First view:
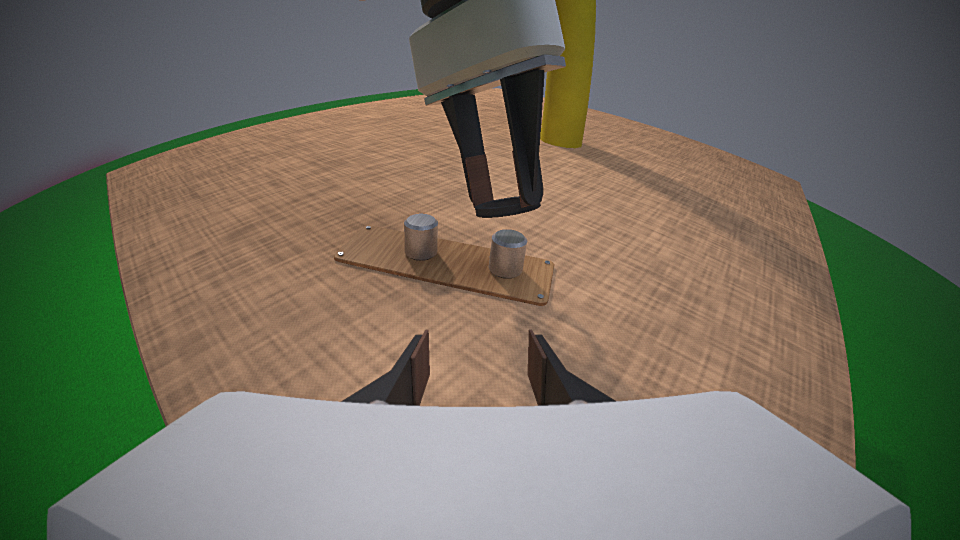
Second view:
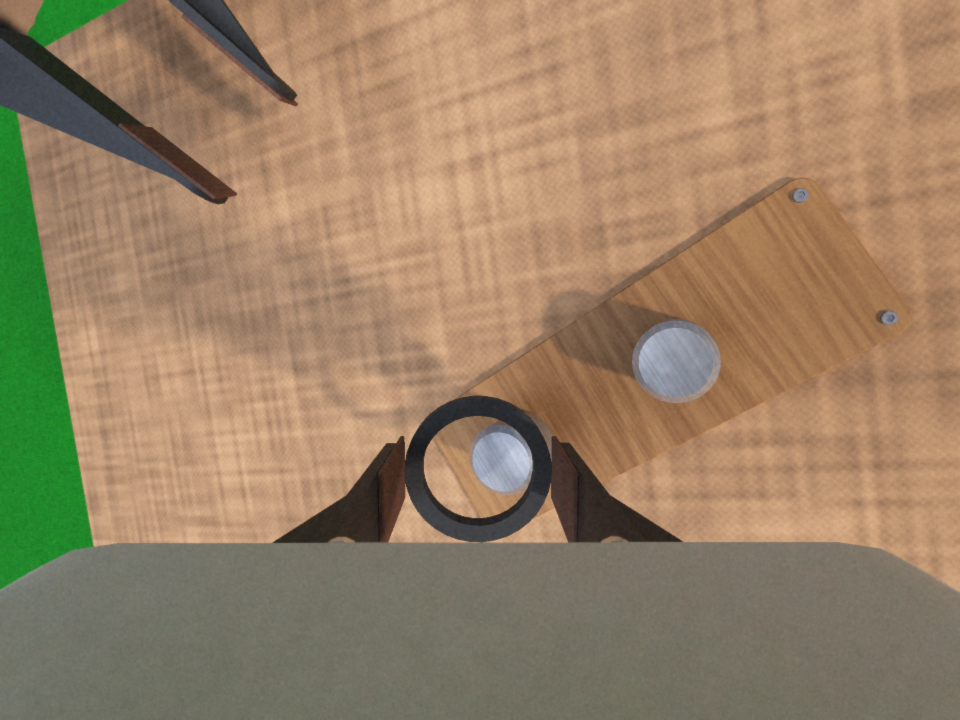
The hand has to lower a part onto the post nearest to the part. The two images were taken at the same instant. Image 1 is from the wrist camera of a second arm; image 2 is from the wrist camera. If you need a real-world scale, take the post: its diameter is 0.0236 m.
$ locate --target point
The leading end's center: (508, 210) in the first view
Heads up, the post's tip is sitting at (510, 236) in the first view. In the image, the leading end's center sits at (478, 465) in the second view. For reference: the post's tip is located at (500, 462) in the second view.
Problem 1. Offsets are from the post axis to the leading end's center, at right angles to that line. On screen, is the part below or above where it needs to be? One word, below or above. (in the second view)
above
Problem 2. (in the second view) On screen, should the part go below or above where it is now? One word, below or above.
below
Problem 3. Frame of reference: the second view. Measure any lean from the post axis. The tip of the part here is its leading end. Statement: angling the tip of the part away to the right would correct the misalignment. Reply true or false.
true
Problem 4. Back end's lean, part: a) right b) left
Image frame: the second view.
a
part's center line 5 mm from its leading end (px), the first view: (507, 202)
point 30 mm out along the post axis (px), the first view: (515, 194)
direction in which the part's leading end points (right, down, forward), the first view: [0.17, 0.94, 0.30]
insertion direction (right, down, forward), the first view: [-0.08, 0.83, 0.55]
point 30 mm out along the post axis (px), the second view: (464, 492)
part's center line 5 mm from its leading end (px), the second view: (478, 471)
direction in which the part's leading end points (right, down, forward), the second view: [0.00, -0.10, 0.99]
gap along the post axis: 19.9 mm
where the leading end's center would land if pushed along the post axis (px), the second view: (500, 448)
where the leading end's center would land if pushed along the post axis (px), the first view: (505, 238)
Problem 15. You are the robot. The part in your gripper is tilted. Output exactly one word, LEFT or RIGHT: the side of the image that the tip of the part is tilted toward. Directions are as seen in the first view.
RIGHT
